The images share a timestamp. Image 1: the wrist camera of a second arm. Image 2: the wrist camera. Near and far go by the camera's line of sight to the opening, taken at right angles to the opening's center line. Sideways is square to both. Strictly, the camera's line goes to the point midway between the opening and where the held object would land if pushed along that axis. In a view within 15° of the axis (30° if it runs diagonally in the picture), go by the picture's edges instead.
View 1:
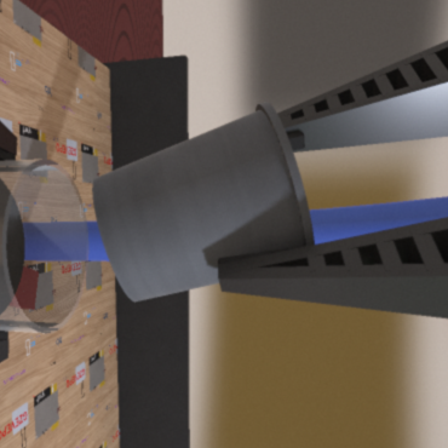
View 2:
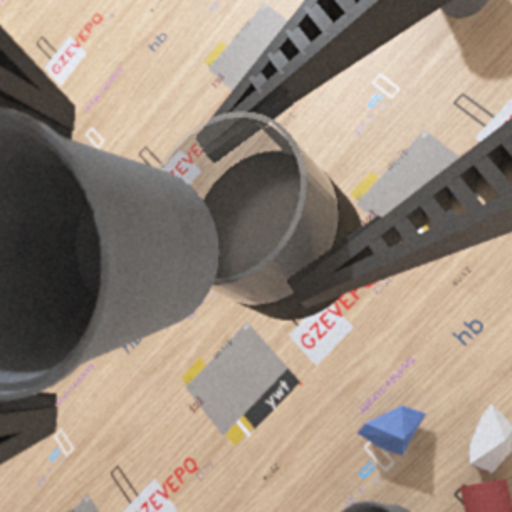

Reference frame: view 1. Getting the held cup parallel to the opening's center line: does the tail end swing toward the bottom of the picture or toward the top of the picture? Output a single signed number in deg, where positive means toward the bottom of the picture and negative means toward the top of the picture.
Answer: 18

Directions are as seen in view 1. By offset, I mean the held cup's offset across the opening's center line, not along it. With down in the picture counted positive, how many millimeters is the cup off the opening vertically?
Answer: -2 mm

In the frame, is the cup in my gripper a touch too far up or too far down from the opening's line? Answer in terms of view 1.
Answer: up

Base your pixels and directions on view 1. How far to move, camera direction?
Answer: 20 mm toward the camera.

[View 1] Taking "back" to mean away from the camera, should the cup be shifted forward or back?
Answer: forward

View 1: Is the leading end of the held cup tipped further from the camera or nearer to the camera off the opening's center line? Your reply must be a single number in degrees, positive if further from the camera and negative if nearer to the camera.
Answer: -8

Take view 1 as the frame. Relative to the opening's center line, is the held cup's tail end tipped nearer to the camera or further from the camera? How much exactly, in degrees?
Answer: Further, 8°

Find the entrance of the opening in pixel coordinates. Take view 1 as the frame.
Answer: (53, 247)

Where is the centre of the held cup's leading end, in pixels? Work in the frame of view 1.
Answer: (118, 240)

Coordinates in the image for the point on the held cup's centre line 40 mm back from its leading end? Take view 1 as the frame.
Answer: (255, 196)

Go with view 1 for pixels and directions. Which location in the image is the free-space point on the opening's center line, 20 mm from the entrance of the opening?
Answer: (129, 248)

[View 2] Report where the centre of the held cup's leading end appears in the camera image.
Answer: (144, 249)

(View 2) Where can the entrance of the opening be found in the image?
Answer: (222, 196)

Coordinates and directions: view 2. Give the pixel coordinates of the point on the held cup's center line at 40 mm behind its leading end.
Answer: (18, 255)

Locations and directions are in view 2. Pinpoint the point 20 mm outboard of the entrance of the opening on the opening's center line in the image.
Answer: (174, 161)

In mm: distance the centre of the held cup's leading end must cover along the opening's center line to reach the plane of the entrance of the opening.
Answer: 10 mm

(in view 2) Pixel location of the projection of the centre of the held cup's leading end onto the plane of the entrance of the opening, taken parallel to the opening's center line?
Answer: (168, 261)

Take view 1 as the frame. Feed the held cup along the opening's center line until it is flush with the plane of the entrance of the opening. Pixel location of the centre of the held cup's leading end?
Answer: (86, 239)
